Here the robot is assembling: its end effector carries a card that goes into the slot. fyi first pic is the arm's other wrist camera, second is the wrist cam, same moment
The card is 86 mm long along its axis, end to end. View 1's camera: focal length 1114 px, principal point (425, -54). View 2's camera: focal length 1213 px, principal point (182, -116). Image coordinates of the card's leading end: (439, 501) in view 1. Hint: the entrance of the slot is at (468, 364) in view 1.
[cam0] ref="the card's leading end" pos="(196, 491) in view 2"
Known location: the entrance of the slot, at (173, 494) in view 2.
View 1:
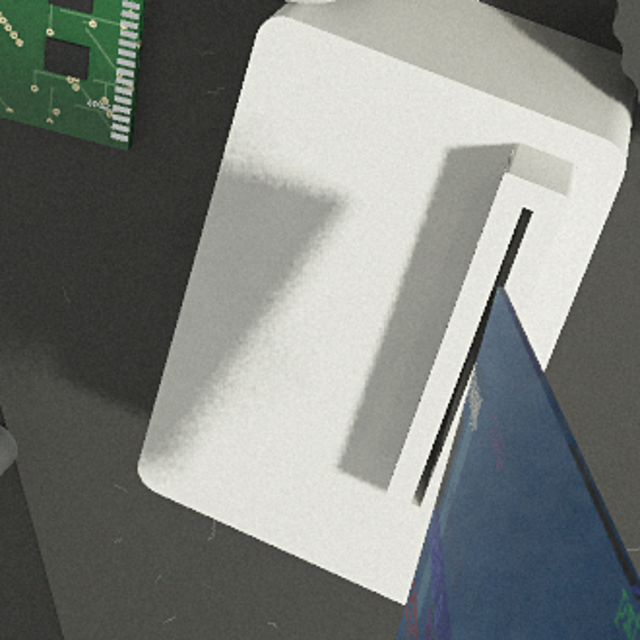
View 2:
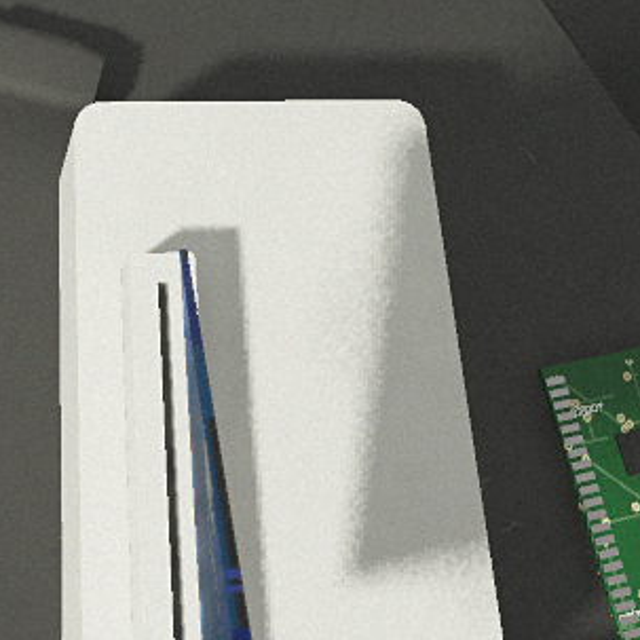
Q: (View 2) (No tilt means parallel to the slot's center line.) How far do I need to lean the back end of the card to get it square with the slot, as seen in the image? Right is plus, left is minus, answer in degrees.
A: 6°
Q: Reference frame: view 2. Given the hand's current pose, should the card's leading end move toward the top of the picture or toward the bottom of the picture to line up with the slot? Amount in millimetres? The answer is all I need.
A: 0.3 mm up
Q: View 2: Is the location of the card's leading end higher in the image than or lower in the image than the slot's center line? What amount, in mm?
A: 0.3 mm lower
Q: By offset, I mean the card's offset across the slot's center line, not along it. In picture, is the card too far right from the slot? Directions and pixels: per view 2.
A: No
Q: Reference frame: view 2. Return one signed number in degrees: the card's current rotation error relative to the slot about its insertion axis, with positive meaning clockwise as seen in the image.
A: -2
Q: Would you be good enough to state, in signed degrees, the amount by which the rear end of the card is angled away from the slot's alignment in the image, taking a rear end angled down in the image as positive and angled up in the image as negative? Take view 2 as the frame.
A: +23°
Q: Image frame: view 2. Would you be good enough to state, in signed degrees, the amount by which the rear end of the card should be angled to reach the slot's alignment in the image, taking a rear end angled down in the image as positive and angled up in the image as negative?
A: -23°
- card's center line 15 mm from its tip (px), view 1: (445, 557)
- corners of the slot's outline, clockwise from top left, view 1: (521, 211), (531, 215), (421, 503), (412, 499)
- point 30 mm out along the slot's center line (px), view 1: (422, 512)
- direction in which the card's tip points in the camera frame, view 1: [-0.03, 0.08, 1.00]
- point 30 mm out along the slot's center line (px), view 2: (213, 488)
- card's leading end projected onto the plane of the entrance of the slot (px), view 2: (162, 497)
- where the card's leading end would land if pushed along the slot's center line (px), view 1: (479, 367)
